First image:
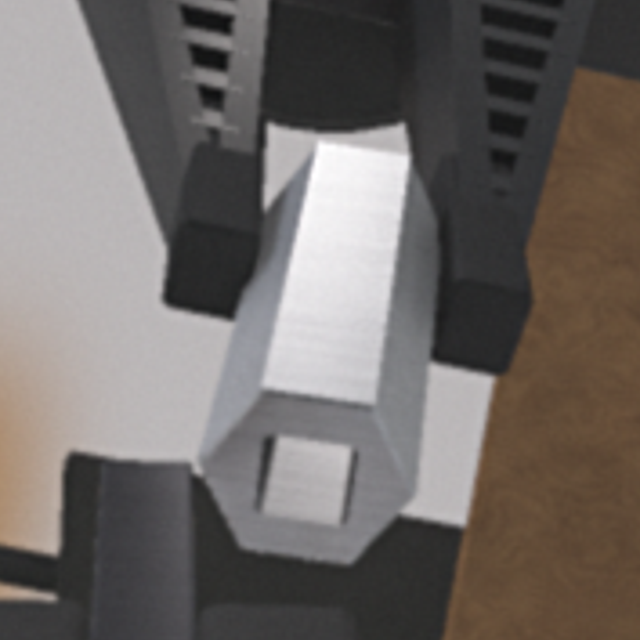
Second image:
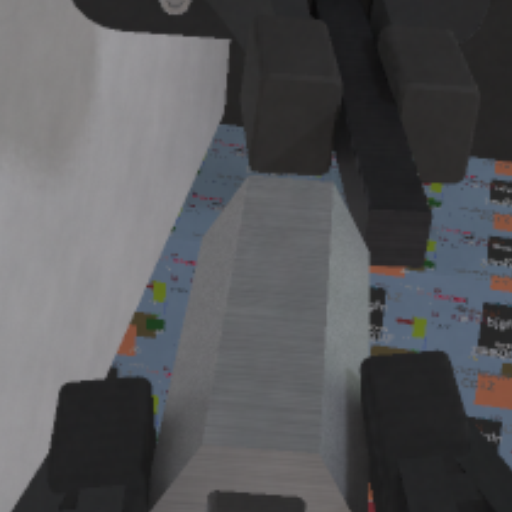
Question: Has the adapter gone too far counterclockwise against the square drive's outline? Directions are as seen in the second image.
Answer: Yes
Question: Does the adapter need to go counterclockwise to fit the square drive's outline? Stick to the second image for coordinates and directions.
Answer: No
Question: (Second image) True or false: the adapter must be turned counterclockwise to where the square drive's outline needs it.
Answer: False
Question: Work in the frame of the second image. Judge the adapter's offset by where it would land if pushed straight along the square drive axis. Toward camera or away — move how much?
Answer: 4.1 mm away from the camera.
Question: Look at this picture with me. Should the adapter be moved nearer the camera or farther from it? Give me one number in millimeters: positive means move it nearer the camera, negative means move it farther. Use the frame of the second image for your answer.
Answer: -4.1 mm
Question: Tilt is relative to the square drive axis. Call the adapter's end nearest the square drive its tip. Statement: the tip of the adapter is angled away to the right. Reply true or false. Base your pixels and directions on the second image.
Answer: true
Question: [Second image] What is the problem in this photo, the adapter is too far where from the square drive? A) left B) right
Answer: A
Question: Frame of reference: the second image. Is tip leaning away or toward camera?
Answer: away
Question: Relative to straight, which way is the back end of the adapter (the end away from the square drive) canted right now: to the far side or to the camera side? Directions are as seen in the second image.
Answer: Camera side
